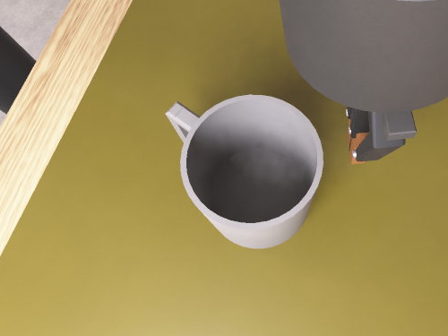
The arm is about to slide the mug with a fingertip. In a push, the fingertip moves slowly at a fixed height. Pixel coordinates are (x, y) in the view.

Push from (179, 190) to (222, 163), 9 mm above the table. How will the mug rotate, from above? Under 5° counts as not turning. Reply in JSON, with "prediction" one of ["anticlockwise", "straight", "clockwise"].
{"prediction": "clockwise"}

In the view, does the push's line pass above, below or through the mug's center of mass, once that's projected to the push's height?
Above it
